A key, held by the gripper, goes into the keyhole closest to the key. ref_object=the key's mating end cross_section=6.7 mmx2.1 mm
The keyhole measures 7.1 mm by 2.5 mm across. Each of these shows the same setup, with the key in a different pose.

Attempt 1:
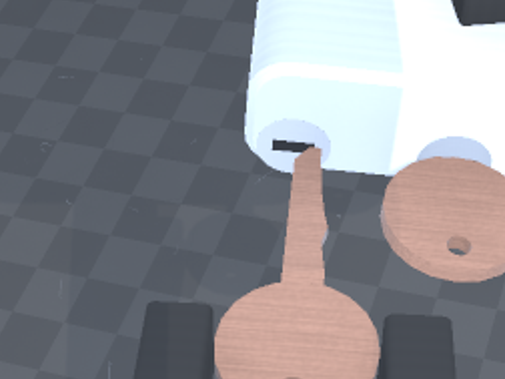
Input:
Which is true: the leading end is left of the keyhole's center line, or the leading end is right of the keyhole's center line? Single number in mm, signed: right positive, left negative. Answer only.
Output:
4
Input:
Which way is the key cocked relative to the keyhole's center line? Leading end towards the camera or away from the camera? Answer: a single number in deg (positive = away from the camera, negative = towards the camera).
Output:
0
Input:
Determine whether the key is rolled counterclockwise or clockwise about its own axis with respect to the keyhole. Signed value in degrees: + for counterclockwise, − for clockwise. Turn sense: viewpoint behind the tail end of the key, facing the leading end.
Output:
4
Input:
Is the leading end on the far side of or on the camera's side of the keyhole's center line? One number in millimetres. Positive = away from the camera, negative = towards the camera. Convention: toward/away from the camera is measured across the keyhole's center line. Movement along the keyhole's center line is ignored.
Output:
0
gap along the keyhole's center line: 1 mm

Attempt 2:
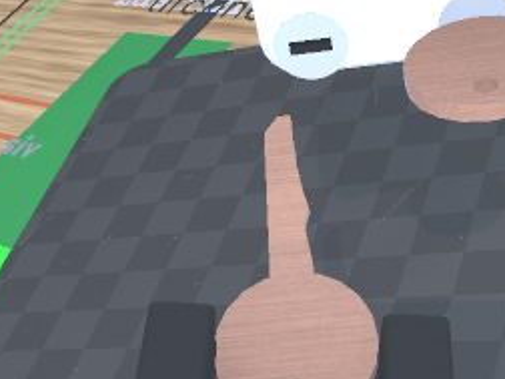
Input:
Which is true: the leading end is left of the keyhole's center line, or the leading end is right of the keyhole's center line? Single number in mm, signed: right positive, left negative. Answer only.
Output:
-3
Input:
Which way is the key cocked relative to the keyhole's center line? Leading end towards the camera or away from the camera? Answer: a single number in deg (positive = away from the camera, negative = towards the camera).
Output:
-19
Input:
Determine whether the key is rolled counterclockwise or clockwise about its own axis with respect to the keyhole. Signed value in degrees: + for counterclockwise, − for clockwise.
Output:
-3
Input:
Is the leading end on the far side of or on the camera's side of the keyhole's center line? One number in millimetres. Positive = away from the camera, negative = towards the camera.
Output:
7
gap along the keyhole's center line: 11 mm

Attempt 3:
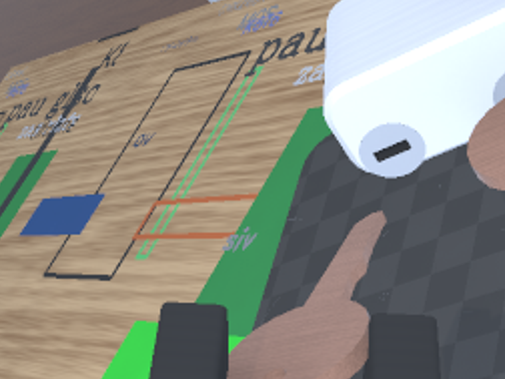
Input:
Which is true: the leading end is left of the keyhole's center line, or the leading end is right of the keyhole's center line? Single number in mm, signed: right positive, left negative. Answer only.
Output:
-3
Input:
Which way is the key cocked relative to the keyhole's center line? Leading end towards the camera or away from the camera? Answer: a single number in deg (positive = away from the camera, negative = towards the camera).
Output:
10
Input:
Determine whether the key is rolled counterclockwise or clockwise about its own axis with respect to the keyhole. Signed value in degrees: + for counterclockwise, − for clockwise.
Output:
-2
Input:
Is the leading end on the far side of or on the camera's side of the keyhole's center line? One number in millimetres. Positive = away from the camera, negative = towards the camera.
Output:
-3
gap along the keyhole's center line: 23 mm

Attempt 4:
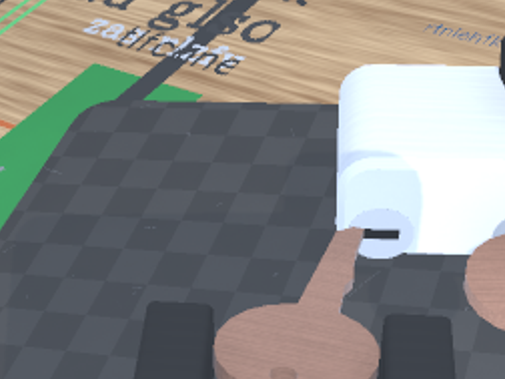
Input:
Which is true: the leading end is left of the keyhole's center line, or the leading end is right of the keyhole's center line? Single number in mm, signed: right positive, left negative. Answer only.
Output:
-4
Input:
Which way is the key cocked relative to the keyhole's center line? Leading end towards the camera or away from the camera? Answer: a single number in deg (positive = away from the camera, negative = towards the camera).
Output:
15
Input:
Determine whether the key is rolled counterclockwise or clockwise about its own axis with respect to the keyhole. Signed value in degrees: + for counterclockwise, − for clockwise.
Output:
-2
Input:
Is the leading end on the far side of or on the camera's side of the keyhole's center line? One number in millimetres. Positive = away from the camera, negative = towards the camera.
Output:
-11
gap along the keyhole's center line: 12 mm

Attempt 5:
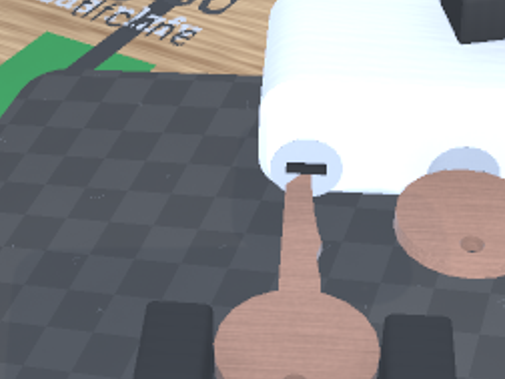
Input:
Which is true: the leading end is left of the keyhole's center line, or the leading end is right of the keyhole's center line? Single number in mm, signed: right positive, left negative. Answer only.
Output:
0
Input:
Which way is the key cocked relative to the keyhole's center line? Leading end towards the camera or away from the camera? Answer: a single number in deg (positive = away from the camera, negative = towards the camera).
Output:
0
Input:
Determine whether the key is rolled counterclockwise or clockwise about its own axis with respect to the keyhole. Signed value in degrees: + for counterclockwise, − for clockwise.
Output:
0
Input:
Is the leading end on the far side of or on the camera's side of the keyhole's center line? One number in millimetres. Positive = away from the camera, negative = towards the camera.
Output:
0
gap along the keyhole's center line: 3 mm

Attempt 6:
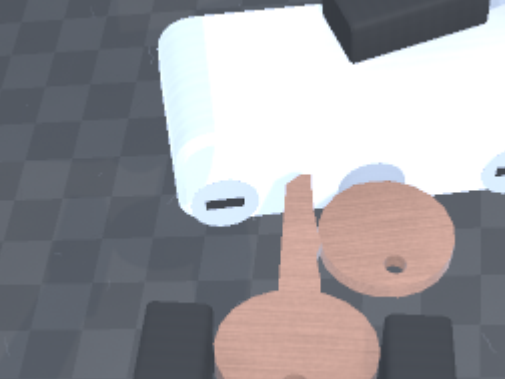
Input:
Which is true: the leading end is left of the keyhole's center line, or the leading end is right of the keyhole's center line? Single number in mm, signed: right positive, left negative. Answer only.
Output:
15
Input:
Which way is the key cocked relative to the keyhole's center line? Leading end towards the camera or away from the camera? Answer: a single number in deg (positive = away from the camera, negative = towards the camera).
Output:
12
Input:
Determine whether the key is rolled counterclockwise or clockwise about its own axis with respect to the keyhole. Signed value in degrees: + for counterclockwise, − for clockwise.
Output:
-1
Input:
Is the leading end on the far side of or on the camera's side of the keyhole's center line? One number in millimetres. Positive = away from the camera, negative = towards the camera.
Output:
-9
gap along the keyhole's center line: 6 mm

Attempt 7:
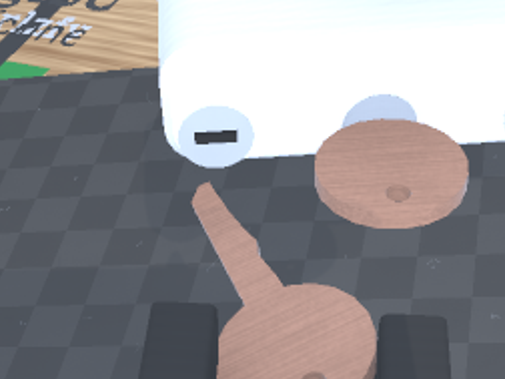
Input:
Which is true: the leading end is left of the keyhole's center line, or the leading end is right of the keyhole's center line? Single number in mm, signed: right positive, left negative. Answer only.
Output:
-2
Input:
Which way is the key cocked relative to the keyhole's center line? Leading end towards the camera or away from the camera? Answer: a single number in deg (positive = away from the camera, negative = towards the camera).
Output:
0
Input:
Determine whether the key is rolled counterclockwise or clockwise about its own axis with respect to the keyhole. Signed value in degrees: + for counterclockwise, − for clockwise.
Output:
13
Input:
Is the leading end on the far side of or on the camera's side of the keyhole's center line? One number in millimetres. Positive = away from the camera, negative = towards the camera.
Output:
10
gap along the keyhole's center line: 1 mm

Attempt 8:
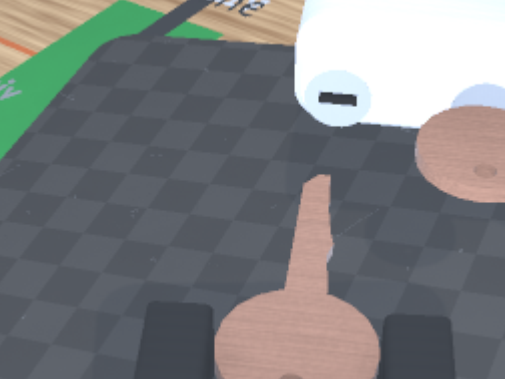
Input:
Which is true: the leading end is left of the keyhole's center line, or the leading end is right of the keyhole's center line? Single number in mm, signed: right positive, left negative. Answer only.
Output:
0
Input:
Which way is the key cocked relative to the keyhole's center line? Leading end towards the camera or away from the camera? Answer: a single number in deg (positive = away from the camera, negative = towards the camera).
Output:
0
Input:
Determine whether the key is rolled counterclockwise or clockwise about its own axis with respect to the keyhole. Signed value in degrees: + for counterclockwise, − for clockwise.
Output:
0
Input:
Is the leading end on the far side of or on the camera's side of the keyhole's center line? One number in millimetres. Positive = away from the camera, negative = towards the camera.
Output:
0
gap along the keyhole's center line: 24 mm
